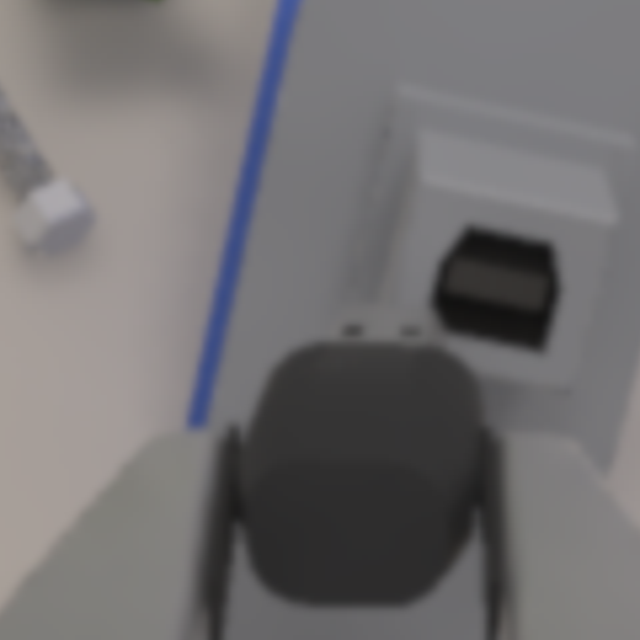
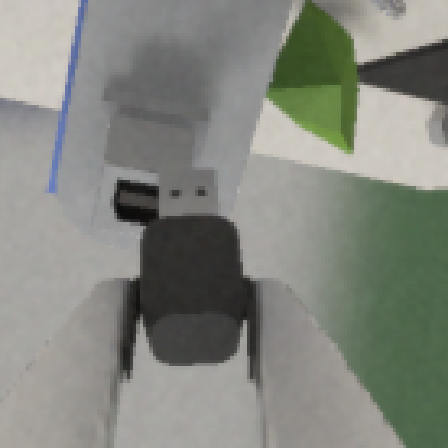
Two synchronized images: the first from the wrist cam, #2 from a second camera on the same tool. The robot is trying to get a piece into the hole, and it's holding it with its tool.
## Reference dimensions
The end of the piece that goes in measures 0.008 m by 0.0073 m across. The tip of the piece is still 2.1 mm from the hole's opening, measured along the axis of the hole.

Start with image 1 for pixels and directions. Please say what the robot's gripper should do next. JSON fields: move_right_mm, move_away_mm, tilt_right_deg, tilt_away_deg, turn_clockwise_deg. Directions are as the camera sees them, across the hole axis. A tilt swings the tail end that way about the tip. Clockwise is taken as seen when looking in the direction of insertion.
{"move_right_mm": 7.1, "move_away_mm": -3.9, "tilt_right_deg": 3, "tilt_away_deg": 1, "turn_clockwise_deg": 13}
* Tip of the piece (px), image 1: [388, 358]
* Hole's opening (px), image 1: [497, 287]
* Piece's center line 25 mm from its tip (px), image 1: [354, 504]
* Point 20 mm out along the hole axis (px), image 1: [509, 394]
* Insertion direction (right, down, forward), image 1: [0.00, -0.18, 0.98]
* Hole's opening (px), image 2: [140, 204]
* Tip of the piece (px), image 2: [186, 189]
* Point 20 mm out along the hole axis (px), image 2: [129, 297]
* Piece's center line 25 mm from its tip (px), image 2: [193, 313]
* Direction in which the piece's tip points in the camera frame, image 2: [-0.06, -0.52, 0.85]
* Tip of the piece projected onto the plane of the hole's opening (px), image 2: [187, 180]
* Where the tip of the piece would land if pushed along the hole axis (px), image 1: [389, 348]
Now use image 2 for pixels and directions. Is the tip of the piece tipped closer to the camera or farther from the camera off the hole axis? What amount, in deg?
Closer, 1 degree
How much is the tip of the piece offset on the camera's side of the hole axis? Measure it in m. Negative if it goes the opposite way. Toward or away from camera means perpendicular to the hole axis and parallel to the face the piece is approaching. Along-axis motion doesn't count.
0.0048
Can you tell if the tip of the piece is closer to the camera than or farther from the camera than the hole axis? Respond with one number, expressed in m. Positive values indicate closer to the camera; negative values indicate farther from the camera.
0.0048
